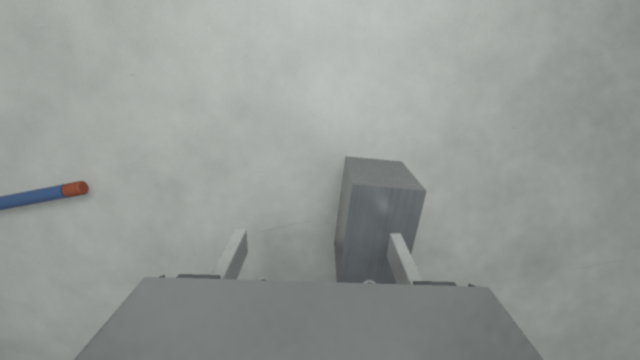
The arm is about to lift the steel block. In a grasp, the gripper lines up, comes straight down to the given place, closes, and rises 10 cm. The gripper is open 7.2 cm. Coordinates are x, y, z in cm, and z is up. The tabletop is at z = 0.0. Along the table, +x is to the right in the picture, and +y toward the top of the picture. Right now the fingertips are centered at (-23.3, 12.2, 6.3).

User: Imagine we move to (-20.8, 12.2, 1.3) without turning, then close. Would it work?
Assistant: Yes.

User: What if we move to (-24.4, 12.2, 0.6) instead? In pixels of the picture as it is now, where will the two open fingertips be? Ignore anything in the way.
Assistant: (251, 195) and (355, 198)

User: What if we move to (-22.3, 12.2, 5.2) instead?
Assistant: (270, 230) and (402, 234)

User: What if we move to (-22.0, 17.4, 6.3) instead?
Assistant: (266, 141) and (427, 146)

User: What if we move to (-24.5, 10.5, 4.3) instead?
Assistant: (238, 246) and (359, 250)
